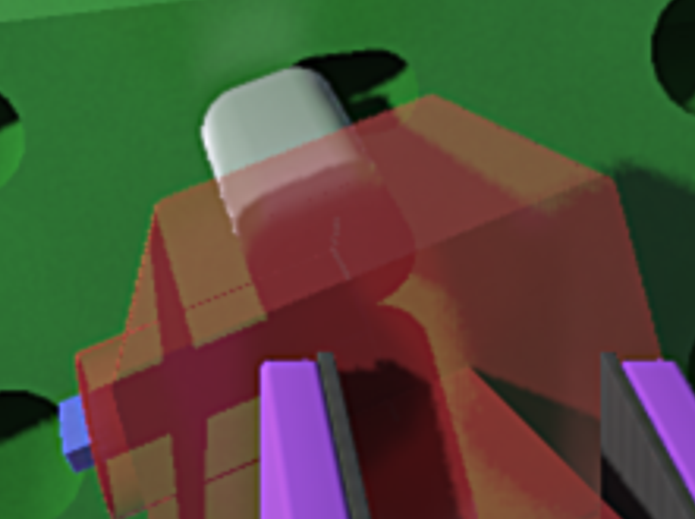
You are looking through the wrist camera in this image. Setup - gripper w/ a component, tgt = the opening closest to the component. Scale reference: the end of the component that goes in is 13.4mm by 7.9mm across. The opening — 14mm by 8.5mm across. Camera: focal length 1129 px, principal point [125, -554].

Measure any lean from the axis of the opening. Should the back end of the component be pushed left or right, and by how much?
Left, 8°

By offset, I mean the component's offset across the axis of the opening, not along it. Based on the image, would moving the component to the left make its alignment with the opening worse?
Yes

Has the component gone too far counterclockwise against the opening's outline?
Yes

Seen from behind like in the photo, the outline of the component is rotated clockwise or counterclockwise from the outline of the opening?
counterclockwise
